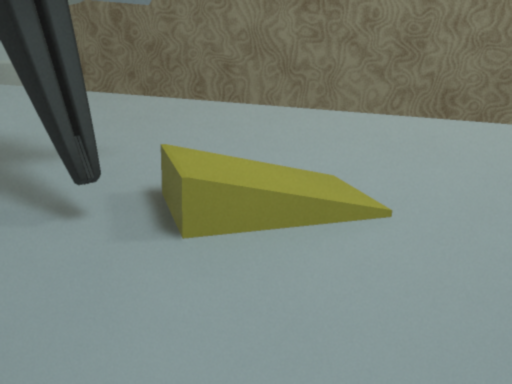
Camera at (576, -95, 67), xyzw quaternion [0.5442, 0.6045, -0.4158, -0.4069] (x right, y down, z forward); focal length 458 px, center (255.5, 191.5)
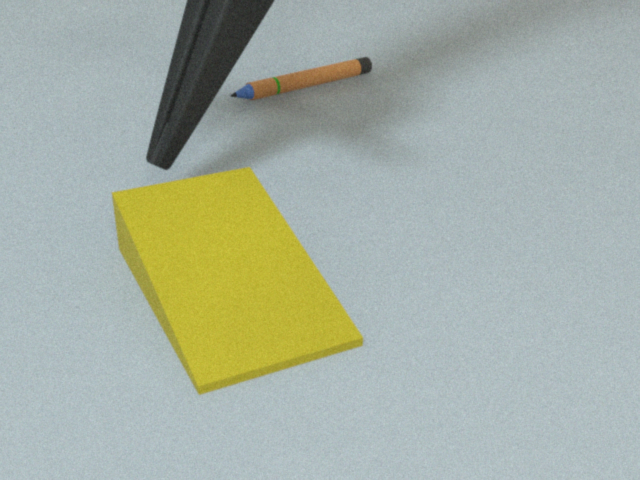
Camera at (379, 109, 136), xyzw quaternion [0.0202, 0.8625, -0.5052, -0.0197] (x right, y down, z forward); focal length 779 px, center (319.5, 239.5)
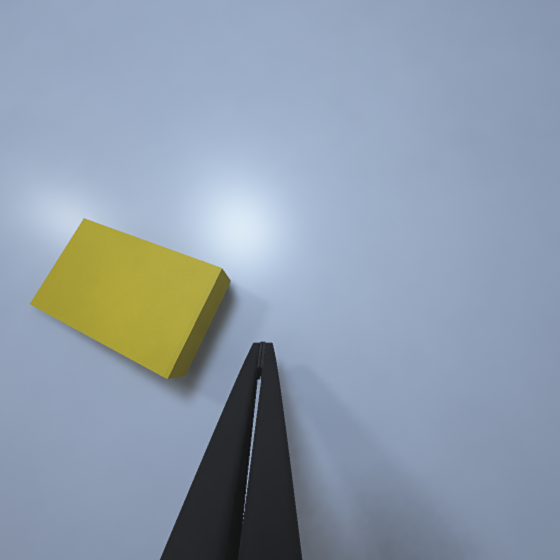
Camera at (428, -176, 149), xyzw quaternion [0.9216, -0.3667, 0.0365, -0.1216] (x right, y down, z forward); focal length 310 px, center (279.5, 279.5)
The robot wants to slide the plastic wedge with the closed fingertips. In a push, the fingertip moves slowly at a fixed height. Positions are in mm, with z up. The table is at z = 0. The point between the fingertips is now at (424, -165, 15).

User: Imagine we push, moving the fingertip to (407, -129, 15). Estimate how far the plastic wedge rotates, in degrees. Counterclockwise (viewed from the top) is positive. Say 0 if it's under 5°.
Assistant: 0

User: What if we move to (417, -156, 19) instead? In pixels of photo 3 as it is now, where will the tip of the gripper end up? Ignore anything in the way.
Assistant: (235, 342)
